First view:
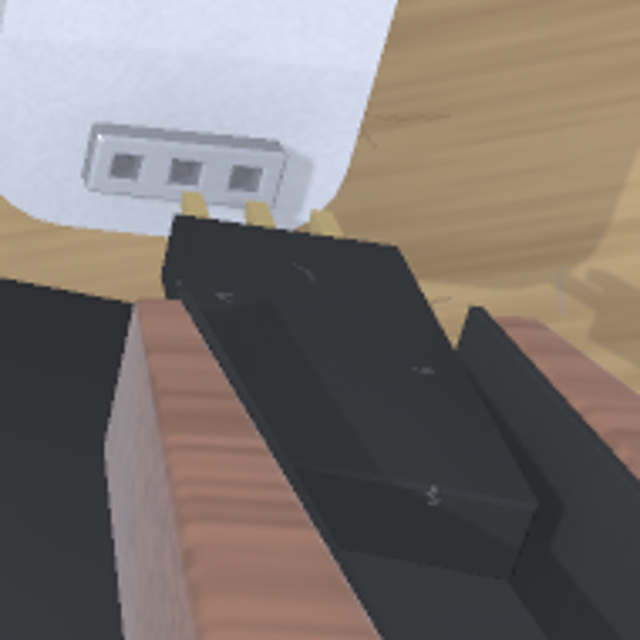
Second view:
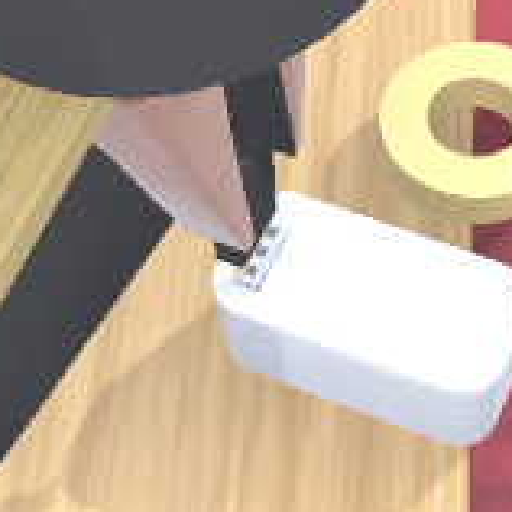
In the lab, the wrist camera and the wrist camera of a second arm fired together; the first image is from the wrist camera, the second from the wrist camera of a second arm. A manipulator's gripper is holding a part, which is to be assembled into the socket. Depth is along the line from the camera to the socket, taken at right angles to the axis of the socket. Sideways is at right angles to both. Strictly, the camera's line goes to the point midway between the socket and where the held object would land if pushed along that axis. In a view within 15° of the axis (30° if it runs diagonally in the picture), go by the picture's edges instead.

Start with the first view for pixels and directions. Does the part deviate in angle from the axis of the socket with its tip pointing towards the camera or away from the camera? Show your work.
If it were straight, the part would be seen about 37° from end-on
It's seen about 34° from end-on
Its rear end leans 37 - 34 = 3° towards the camera, so its tip points away from the camera
=> away
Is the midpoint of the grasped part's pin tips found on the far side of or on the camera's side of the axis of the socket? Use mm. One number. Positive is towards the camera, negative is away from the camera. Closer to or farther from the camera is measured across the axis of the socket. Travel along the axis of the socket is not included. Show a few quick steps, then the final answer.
The first view: tip at (254, 208), socket at (186, 175)
The second view: tip at (249, 256), socket at (260, 250)
Let g be the gap along the axis, d the offset away from the first view's camera, and s the offset to the right in the first view
s ≈ 3.6 mm
In the first view it looks 4.5 mm out along the axis: 0.57 g + 0.82 d - 0.02 s = 4.5
In the second view it looks -2.6 mm across the axis (right is positive): -1.0 d + 0.02 s = -2.6
Solving: g = 4.2 mm, d = 2.7 mm
=> -2.7
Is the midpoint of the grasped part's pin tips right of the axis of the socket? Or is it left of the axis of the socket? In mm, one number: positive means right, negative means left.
3.6
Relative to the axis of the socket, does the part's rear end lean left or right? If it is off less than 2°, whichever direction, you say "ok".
left
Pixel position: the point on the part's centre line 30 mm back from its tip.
(354, 463)
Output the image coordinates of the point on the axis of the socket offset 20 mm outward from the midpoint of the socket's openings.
(262, 319)
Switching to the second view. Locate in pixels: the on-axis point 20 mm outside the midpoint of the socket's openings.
(251, 198)
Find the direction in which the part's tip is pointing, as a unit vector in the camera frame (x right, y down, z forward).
[-0.02, 0.62, 0.78]
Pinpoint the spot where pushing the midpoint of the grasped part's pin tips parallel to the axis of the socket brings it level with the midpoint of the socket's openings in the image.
(251, 267)
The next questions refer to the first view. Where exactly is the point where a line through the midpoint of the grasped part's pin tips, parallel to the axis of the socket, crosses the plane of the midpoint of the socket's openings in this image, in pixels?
(239, 182)
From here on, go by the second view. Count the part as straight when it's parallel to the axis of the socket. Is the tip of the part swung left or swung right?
It's swung left.
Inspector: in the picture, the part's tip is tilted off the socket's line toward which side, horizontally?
Left
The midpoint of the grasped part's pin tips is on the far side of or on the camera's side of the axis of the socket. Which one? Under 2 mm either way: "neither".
camera's side
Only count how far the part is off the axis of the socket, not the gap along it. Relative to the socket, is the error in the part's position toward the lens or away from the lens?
Toward the lens
